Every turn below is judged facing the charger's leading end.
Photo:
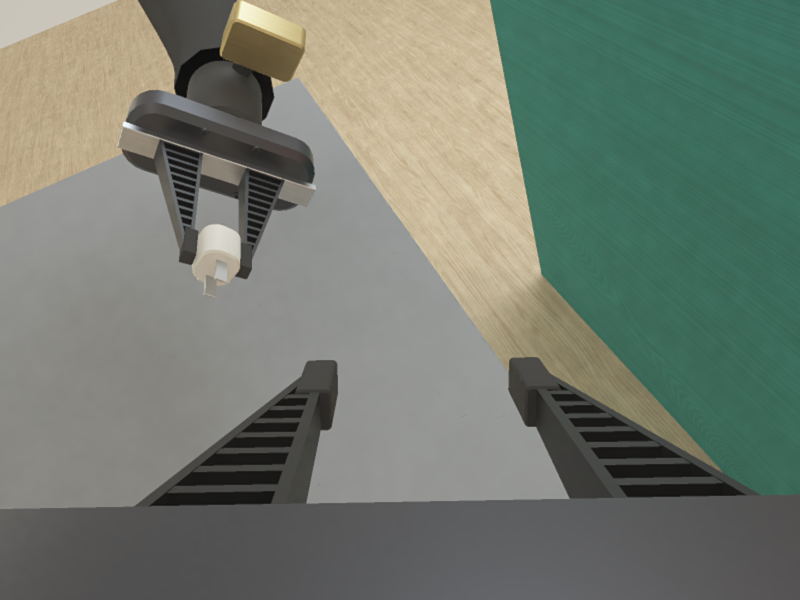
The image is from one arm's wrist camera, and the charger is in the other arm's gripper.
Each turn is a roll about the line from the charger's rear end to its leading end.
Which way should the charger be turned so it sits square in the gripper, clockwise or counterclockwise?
Counterclockwise
